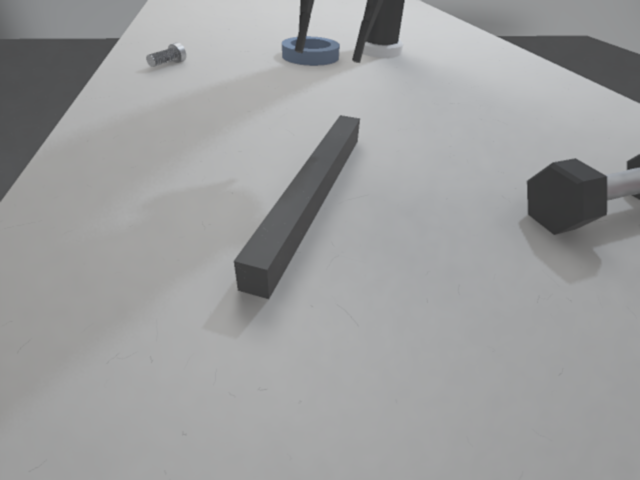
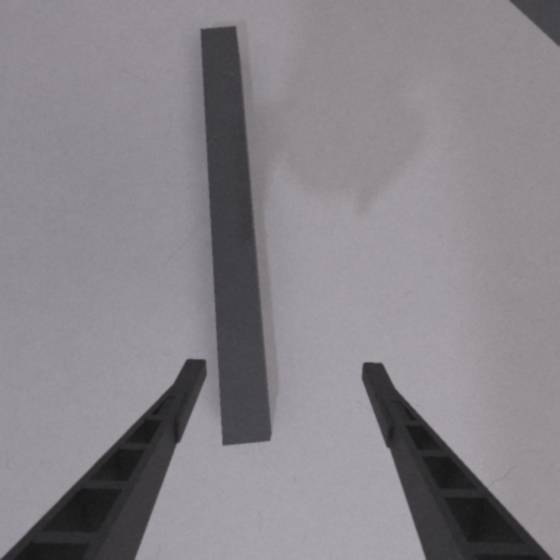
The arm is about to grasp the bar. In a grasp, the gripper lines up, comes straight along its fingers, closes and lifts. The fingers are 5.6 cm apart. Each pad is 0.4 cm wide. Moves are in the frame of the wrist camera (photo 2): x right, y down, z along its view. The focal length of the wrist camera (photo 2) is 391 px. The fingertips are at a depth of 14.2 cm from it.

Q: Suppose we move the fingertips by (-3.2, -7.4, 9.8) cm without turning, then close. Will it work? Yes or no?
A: Yes

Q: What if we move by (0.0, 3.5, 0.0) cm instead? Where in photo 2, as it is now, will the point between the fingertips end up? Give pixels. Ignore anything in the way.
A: (284, 466)

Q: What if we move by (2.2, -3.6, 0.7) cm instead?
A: (341, 270)

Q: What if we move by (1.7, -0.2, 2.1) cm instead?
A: (325, 352)

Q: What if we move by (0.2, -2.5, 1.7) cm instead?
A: (288, 296)

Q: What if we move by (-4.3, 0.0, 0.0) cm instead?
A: (164, 369)

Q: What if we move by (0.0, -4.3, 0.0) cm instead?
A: (284, 249)

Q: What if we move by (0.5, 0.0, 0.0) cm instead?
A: (298, 369)
